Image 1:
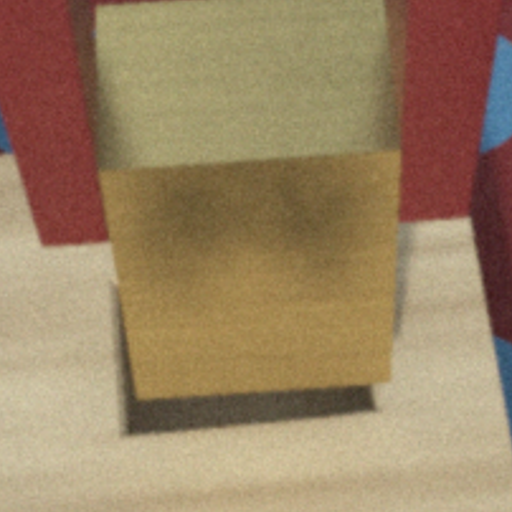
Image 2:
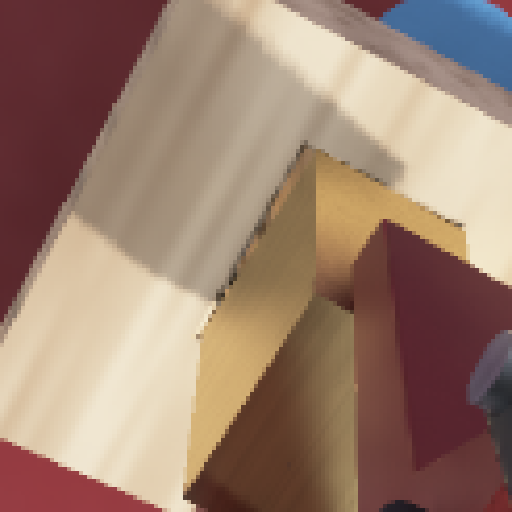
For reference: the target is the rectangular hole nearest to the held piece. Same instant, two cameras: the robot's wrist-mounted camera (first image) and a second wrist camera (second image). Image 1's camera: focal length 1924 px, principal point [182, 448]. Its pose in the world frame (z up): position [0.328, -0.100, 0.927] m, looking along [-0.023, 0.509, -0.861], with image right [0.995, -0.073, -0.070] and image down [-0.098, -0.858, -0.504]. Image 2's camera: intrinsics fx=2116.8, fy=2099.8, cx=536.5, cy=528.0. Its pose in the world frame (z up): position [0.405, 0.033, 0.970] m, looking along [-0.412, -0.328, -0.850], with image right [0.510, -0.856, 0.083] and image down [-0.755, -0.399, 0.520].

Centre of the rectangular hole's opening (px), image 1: [242, 342]
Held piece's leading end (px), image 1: [258, 314]
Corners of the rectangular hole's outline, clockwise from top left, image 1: [115, 281], [354, 257], [376, 407], [125, 431]
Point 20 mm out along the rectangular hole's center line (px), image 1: [231, 203]
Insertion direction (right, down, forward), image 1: [0.07, 0.50, 0.86]
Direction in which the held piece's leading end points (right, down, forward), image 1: [0.07, 0.50, 0.86]
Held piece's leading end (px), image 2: [332, 282]
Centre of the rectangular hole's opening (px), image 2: [327, 281]
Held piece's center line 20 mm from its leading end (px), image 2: [332, 381]
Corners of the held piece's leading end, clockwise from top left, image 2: [317, 148], [465, 231], [347, 407], [202, 332]
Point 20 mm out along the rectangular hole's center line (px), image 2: [327, 377]
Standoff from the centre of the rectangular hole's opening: 3.7 mm
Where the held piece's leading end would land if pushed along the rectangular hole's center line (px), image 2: [332, 266]
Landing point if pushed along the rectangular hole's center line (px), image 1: [260, 338]

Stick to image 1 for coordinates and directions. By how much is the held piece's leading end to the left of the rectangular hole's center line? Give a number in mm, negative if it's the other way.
-1.6

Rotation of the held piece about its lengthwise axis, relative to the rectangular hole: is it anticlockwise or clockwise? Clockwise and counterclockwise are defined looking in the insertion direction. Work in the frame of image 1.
Clockwise

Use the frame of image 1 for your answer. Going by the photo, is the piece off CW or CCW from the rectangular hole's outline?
It's off 2° CW.
